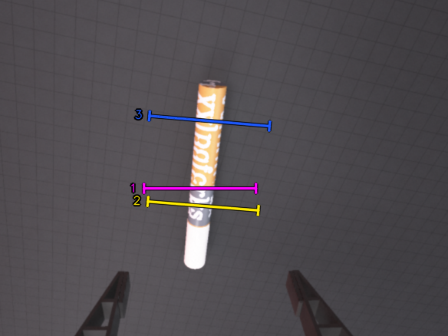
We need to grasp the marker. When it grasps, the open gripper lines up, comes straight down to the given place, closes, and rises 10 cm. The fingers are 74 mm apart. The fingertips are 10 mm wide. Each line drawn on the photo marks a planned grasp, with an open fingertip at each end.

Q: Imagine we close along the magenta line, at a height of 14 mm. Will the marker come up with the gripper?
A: No.
